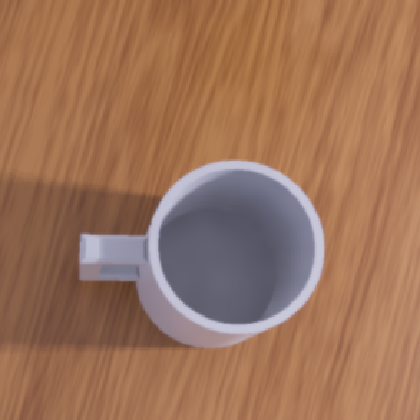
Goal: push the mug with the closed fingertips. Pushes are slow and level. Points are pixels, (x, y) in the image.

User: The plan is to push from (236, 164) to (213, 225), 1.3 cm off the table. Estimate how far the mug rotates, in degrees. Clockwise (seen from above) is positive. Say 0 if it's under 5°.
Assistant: 0
